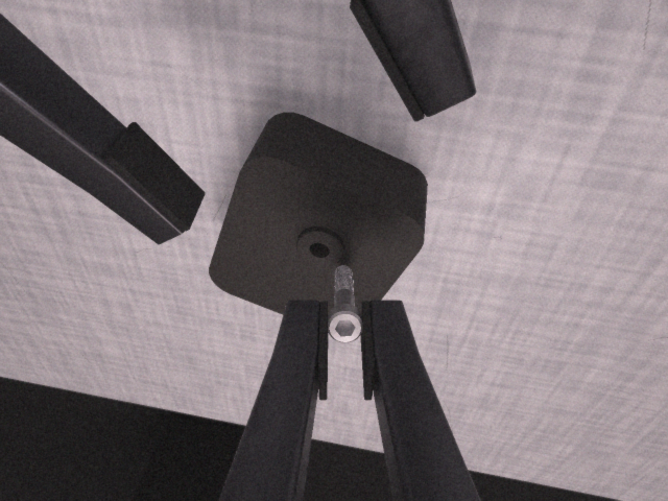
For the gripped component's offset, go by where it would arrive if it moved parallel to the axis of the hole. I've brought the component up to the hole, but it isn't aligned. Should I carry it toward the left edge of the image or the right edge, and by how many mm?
The left edge, 9.4 mm

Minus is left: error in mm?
9.4 mm

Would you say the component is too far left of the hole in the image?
No

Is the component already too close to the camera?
No

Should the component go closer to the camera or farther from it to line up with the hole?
Closer

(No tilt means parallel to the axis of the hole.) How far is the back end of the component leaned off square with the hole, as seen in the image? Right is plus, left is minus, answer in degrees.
4°

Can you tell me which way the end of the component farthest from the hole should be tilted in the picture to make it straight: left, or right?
Left

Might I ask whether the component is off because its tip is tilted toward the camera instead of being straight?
No

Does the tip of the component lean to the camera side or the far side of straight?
It leans to the far side, by 26°.
